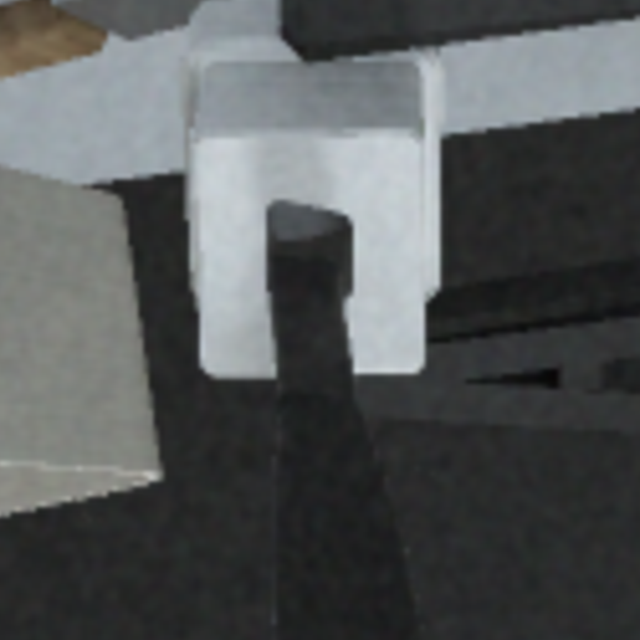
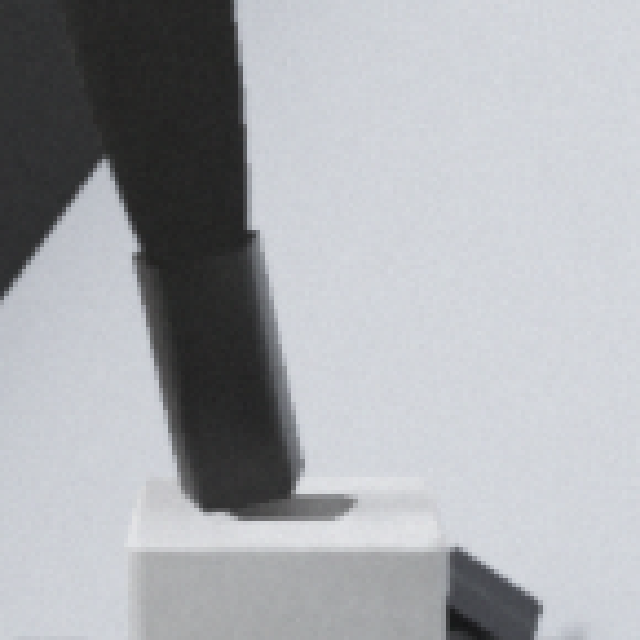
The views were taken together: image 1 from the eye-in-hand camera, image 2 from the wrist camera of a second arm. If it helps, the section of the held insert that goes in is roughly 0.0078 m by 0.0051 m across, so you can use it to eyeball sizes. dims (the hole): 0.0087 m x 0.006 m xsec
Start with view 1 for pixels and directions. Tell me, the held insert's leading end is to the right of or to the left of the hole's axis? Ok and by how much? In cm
0.0 cm
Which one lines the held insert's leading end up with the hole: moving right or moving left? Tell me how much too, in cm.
0.0 cm
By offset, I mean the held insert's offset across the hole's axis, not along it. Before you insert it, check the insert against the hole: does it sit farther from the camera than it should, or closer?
Farther
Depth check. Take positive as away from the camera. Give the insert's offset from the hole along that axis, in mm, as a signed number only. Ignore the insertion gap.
+3
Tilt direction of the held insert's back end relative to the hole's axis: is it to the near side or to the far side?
far side
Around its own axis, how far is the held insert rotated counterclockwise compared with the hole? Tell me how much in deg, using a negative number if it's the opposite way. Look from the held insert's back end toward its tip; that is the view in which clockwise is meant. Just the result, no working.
4
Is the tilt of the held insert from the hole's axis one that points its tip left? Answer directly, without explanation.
yes
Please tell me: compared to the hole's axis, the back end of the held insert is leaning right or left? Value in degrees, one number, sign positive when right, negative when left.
6
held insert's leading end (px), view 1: (305, 296)
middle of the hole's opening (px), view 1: (310, 258)
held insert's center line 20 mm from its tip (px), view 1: (328, 481)
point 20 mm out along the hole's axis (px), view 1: (304, 392)
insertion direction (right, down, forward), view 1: [0.00, -0.51, 0.86]
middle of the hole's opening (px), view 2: (286, 507)
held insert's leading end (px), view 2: (245, 493)
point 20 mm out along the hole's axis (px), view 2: (286, 178)
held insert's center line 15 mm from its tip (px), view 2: (198, 256)
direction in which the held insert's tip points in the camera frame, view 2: [0.18, 0.94, 0.29]
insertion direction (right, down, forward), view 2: [0.00, 0.98, 0.21]
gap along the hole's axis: 0.1 cm
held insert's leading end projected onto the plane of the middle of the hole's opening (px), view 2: (245, 506)
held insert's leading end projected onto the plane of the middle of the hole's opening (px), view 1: (305, 291)
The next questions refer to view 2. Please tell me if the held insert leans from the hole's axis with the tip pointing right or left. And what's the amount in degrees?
10° right
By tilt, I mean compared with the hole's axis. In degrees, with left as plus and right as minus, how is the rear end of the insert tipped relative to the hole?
+10°
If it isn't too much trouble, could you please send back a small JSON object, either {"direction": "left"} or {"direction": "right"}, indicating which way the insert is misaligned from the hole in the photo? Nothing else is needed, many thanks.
{"direction": "left"}
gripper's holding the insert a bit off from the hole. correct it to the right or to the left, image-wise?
to the right
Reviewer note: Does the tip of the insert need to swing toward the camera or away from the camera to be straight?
The tip needs to swing 5° toward the camera.
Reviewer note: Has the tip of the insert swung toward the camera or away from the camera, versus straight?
The tip has swung 5° away from the camera.
